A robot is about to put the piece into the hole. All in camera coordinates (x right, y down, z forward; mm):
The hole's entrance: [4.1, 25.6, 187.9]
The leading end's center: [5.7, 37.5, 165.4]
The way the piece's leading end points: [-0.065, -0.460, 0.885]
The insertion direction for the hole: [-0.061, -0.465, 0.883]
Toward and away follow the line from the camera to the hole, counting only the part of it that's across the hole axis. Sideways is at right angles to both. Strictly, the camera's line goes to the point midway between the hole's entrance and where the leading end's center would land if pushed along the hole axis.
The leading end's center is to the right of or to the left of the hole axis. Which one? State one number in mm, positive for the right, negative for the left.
0.0

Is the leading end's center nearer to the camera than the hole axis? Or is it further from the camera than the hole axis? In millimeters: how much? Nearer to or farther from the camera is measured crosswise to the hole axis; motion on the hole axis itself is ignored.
0.0 mm

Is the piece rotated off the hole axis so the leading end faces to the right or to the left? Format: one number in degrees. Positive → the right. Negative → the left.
-0.3
